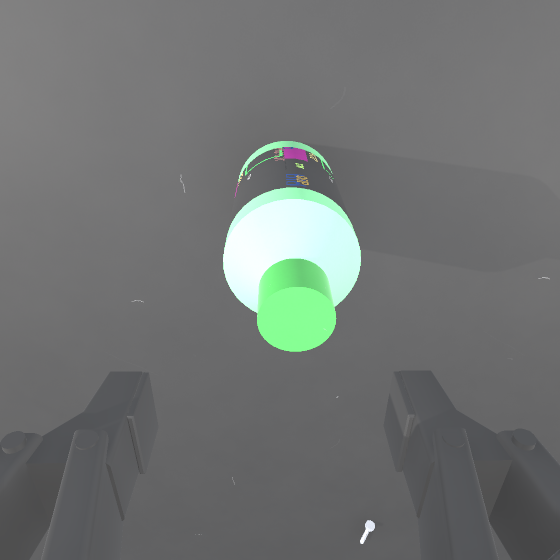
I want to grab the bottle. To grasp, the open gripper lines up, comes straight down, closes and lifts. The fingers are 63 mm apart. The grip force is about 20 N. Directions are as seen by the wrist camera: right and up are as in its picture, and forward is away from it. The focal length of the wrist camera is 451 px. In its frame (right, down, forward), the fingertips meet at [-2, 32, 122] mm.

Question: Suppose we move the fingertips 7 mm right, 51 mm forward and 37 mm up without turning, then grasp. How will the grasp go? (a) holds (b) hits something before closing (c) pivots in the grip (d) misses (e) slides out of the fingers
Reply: a
